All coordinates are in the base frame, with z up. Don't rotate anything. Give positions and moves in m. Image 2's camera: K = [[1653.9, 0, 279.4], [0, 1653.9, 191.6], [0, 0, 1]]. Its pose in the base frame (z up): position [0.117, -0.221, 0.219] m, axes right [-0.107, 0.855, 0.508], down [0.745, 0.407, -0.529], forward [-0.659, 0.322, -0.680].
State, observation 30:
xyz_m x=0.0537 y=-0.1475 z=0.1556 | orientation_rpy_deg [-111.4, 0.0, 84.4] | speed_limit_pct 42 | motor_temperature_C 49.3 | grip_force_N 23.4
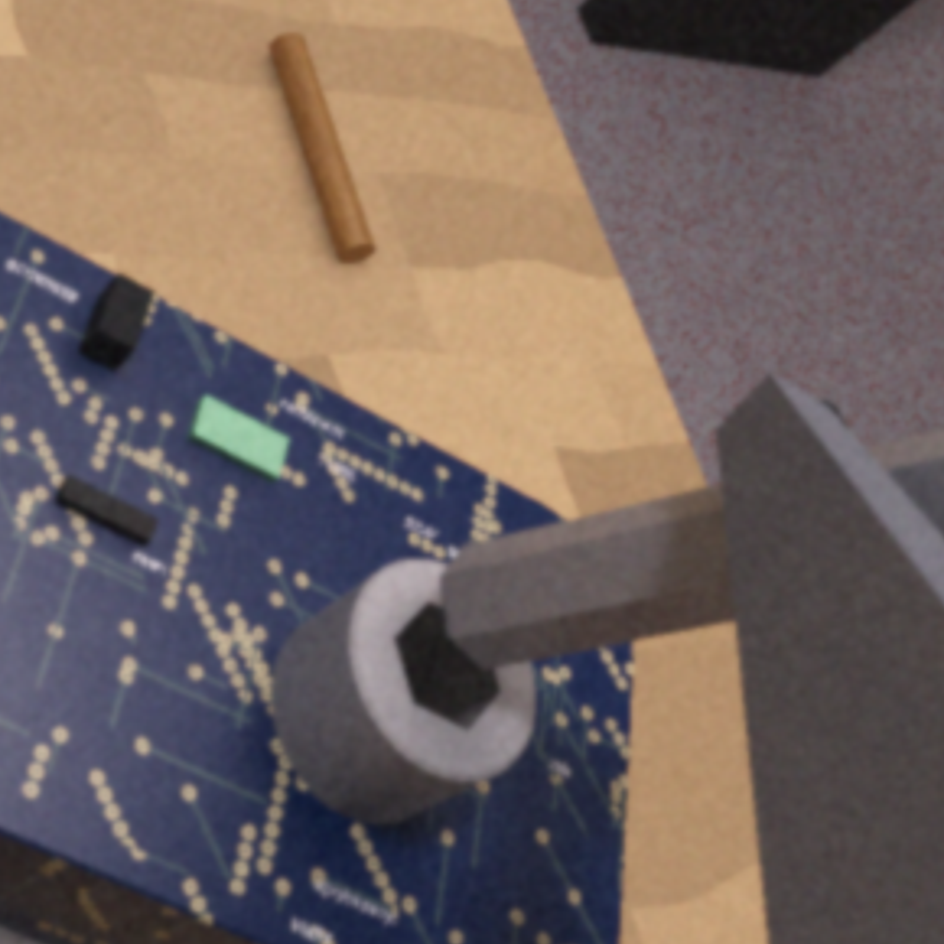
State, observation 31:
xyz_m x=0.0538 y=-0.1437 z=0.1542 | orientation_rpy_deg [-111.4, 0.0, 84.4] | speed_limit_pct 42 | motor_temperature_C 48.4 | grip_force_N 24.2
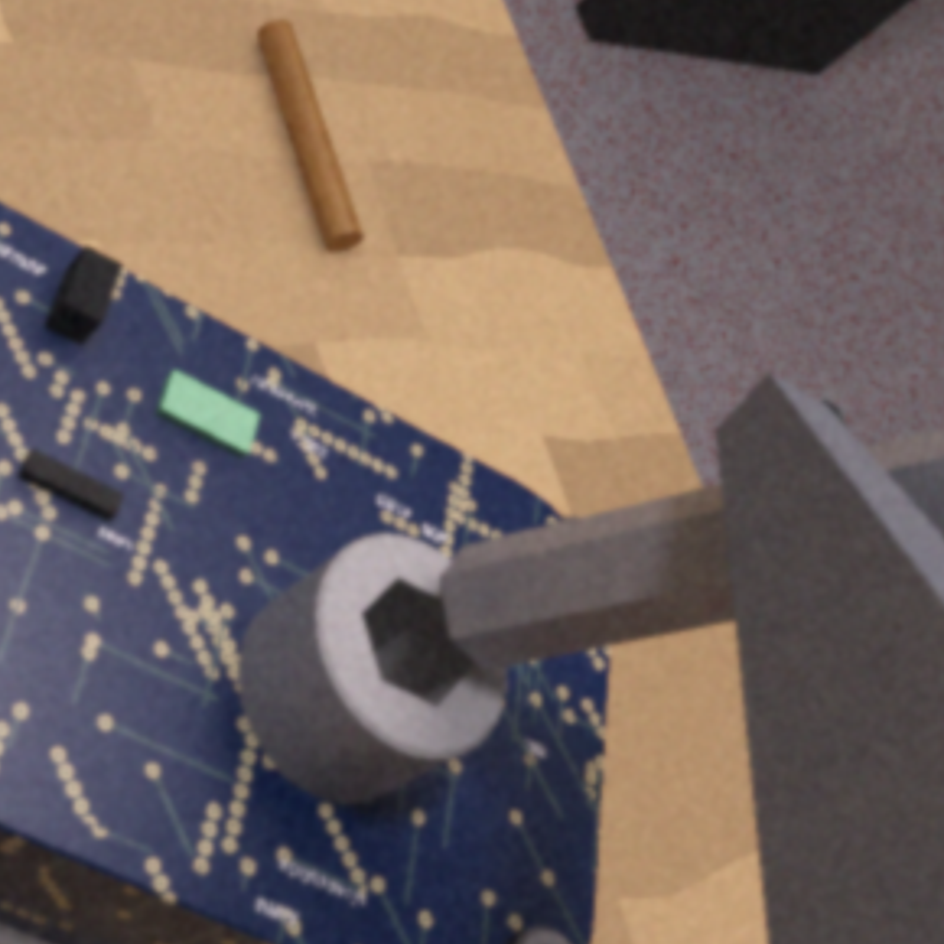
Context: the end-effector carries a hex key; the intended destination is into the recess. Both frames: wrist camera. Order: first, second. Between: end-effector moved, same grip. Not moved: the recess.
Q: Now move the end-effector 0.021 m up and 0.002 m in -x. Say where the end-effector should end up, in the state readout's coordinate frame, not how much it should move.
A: x=0.0518 y=-0.1437 z=0.1752
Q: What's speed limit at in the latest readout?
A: 42%
